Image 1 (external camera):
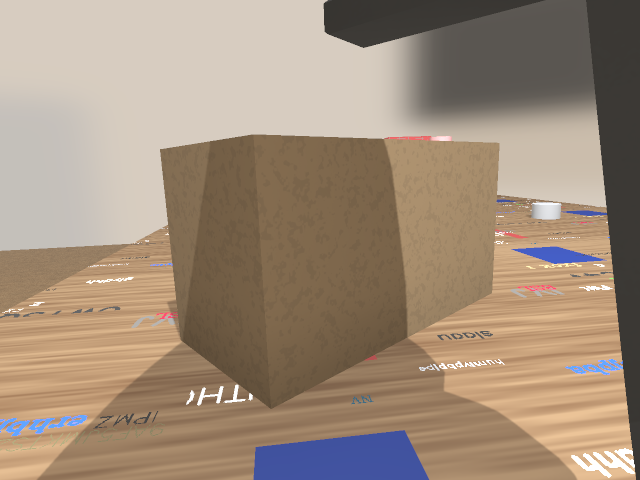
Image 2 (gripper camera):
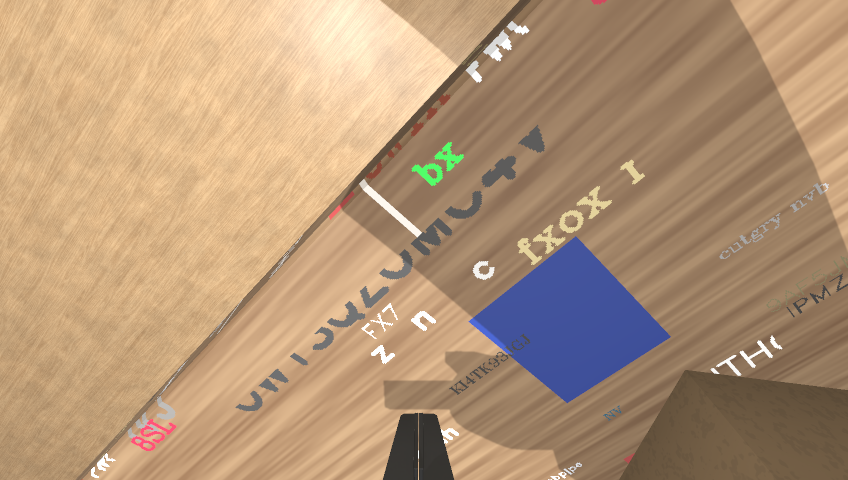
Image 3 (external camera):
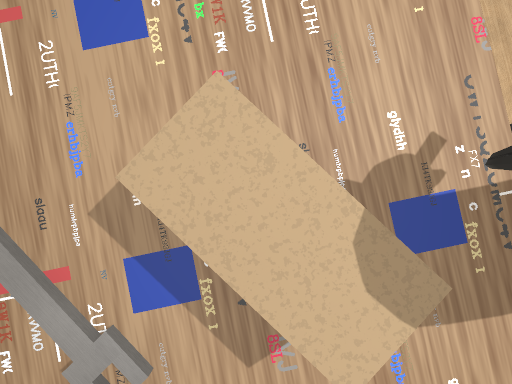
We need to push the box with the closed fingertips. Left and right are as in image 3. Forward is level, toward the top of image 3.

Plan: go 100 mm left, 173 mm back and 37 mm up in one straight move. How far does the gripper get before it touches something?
All the way
